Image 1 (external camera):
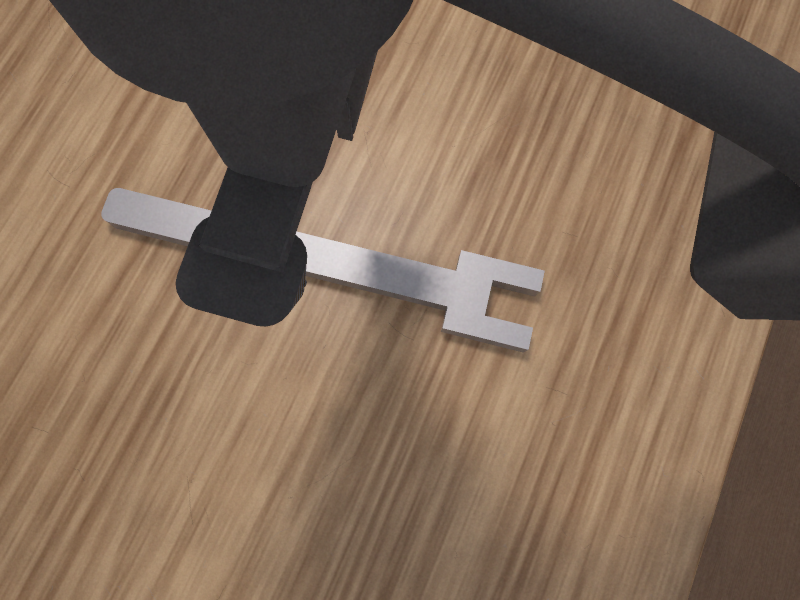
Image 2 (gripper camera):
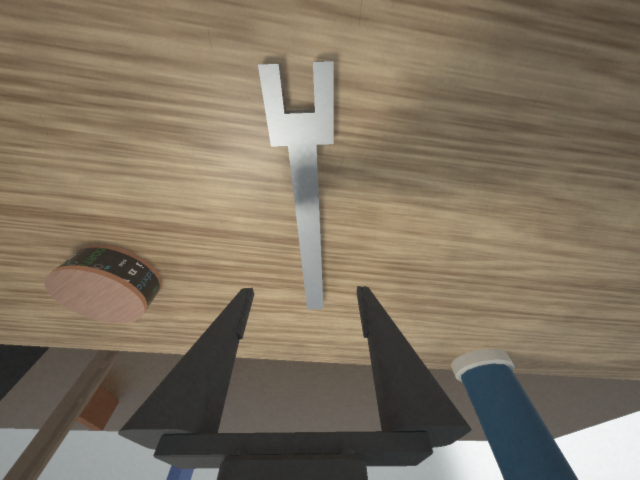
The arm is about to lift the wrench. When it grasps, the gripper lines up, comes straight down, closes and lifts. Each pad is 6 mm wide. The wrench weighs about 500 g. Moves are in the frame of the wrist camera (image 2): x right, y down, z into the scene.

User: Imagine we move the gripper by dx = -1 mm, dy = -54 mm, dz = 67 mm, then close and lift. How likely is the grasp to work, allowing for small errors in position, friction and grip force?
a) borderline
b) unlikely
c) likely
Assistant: c
